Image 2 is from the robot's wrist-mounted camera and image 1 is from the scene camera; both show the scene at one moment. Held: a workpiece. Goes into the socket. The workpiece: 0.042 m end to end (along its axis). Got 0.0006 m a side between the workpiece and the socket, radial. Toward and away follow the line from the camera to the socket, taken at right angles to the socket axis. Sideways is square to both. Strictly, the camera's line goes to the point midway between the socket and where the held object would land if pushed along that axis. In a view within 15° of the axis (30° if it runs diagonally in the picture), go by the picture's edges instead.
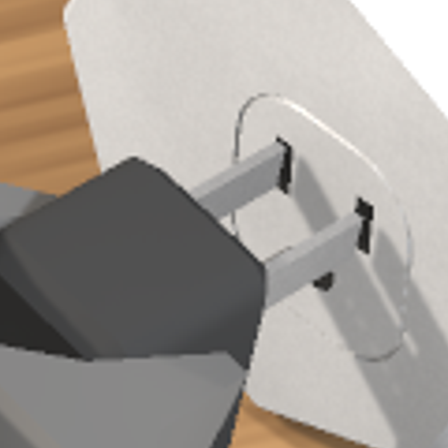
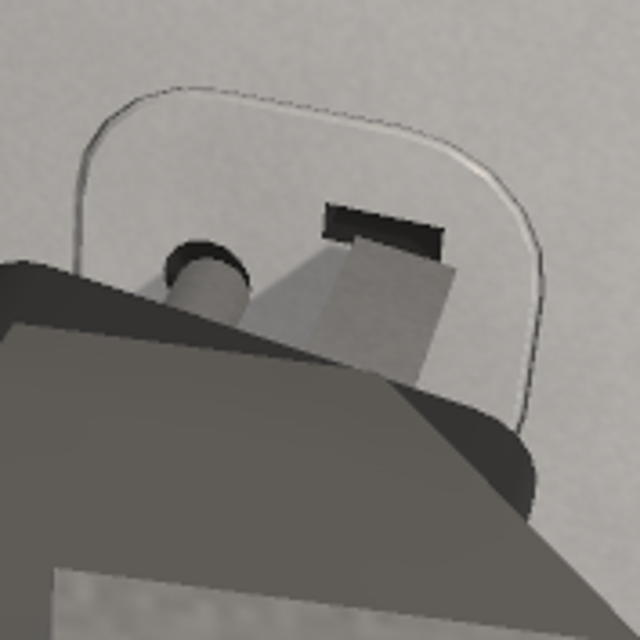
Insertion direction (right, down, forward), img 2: [0.39, -0.40, 0.83]
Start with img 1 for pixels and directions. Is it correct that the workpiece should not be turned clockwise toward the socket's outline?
Yes
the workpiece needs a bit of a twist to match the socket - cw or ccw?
ccw
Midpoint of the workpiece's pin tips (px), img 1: [309, 228]
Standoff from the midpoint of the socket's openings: 1.6 mm
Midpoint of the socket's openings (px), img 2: [294, 300]
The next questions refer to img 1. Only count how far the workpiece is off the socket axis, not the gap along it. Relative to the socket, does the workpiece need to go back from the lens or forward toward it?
Back from the lens, 0.8 mm.
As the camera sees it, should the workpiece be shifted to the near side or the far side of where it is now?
the far side
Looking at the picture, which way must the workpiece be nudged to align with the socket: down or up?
Down
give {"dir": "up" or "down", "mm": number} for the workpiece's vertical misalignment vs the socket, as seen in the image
{"dir": "up", "mm": 0.7}
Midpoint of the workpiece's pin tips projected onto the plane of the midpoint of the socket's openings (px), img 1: [319, 222]
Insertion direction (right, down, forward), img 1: [0.70, -0.37, 0.61]
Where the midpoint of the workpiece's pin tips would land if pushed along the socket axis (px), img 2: [310, 303]
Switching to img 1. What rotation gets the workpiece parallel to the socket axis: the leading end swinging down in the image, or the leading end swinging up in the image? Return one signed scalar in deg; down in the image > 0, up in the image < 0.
-1
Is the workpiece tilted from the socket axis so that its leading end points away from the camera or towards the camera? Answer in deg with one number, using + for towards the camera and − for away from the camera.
-1
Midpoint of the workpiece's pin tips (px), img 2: [303, 316]
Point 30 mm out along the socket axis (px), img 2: [139, 595]
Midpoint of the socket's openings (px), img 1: [319, 229]
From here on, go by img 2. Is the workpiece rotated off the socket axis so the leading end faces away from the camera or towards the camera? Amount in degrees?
Away, 1 deg
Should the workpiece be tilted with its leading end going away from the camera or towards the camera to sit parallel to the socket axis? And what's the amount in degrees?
Towards, 1 deg
